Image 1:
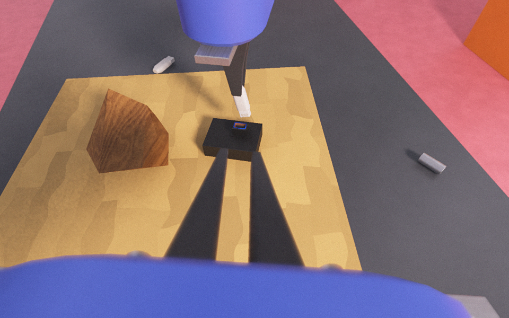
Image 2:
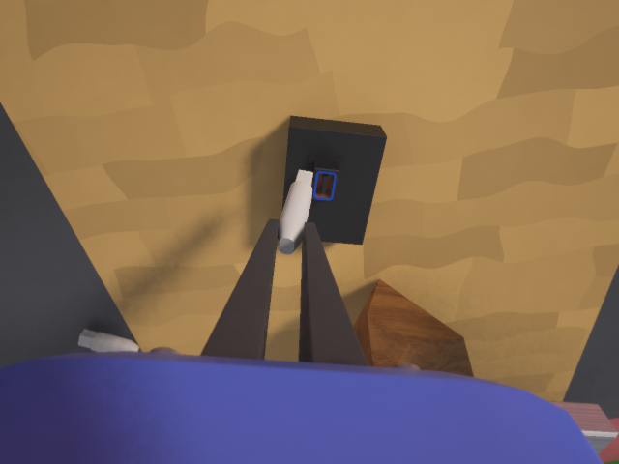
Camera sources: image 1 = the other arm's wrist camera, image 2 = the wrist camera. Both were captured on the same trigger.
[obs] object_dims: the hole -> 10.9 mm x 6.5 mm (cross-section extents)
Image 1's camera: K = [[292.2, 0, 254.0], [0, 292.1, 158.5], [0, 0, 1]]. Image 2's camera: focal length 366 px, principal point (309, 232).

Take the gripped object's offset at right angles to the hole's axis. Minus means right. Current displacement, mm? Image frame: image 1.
-6.4 mm

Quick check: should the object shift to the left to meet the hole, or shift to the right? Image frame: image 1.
It should shift to the left.

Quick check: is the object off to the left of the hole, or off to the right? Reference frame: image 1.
It's off to the right.

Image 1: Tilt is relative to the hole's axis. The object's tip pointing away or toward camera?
toward

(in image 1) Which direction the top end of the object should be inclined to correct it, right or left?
It should be inclined to the right.

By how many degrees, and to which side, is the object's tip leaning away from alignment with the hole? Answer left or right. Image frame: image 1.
11 degrees, right

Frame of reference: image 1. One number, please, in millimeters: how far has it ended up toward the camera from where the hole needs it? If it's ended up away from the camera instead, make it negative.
-7.2 mm

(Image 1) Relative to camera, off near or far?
Far

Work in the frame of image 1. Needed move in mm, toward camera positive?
7.2 mm
